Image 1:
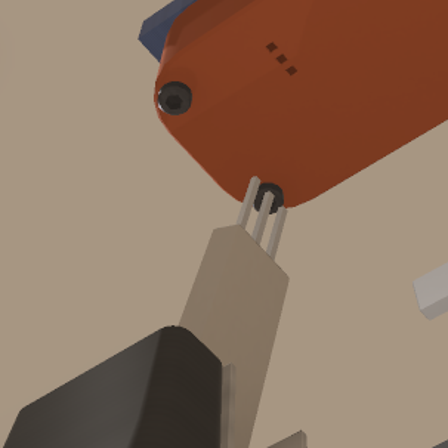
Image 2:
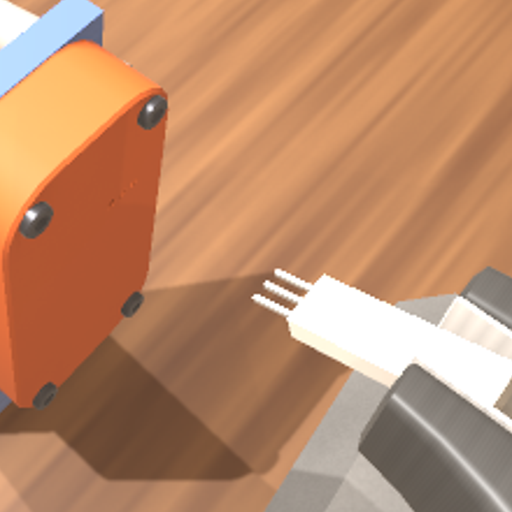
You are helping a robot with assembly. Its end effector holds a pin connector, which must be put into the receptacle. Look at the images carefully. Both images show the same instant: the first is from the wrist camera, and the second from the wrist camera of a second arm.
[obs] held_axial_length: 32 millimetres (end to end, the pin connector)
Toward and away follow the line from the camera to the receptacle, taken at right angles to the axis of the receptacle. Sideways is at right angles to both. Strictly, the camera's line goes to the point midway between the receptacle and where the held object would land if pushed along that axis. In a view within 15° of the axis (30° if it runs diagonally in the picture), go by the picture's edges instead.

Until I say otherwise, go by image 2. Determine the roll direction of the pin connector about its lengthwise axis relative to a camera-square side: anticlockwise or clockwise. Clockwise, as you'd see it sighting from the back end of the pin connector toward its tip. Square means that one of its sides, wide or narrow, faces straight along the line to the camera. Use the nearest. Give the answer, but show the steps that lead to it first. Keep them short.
Across its tip, its midline runs from (253, 299) to (277, 270)
Square to the camera, that would run from (256, 304) to (274, 265)
So it's rolled about 31° clockwise
=> clockwise

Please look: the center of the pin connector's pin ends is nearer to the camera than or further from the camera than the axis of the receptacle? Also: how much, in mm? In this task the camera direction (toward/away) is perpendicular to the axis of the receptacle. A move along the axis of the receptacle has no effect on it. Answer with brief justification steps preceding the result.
Image 2: tip at (265, 284), receptacle at (122, 193)
Image 1: tip at (269, 194), receptacle at (281, 59)
Let g be the gap along the axis, d the offset away from image 2's camera, and s the offset downward in image 2
s ≈ -1.9 mm
In image 2 it looks 23.0 mm out along the axis: 0.95 g + 0.32 d = 23.0
In image 1 it looks 14.2 mm out along the axis: 0.56 g - 0.71 d + 0.42 s = 14.2
Solving: g = 24.8 mm, d = -1.6 mm
=> 1.6 mm nearer

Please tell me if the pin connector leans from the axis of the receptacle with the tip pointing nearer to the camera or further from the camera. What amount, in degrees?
19 degrees further

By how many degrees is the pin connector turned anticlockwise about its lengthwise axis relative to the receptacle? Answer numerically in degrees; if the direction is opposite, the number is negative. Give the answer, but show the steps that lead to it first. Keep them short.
Across its tip, its midline runs from (253, 299) to (277, 270)
Matched to the receptacle, that would run from (253, 299) to (277, 270)
So it's rolled about 0°
=> 0
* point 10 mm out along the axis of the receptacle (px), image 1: (285, 103)
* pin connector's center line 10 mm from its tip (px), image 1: (241, 287)
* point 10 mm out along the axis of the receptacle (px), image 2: (175, 233)
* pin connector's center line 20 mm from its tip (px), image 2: (400, 351)
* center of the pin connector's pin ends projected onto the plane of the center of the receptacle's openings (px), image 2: (127, 181)
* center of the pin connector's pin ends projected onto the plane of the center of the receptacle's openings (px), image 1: (265, 62)

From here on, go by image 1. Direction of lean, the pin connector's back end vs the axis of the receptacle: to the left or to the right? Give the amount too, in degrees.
18 degrees left
